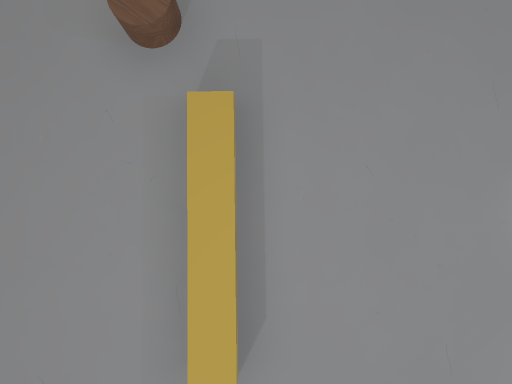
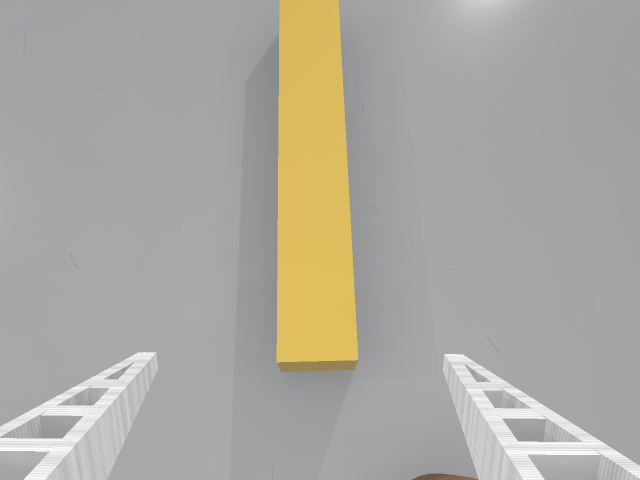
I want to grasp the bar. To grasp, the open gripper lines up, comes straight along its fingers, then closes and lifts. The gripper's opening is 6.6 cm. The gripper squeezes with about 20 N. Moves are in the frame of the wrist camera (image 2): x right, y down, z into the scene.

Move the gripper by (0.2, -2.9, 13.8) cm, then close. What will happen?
It's held firmly, and lifts cleanly.

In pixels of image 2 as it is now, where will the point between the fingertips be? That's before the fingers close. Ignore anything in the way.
(314, 238)

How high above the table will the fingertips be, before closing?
0.8 cm

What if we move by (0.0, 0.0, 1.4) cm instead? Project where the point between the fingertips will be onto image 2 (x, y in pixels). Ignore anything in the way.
(302, 348)

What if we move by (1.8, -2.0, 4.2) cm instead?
(363, 265)

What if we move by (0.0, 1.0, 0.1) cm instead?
(300, 403)

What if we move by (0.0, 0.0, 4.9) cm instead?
(306, 325)

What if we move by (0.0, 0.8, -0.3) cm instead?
(298, 399)

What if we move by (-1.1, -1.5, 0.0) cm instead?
(254, 297)

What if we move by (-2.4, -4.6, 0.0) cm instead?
(198, 160)

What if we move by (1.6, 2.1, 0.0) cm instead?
(370, 453)
